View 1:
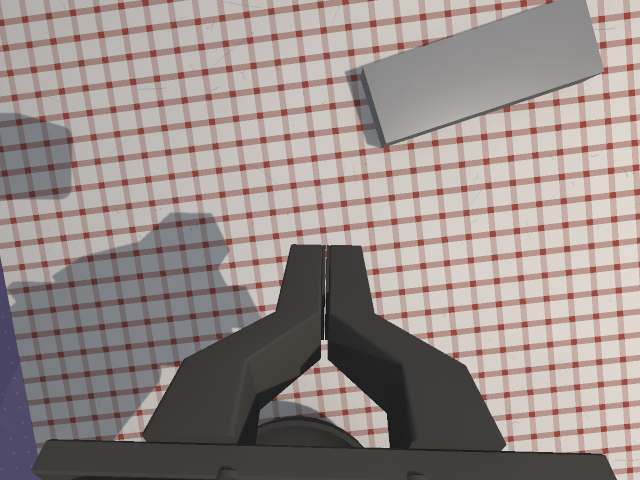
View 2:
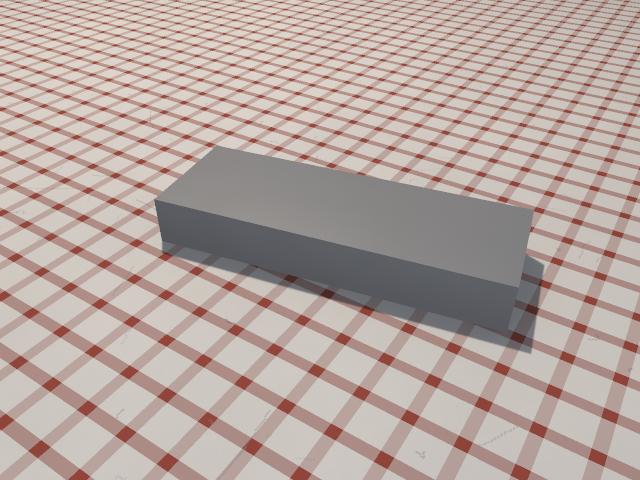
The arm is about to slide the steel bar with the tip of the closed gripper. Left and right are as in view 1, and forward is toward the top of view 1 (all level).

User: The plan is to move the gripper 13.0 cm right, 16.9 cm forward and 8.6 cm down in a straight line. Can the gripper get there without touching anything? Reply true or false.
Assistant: true
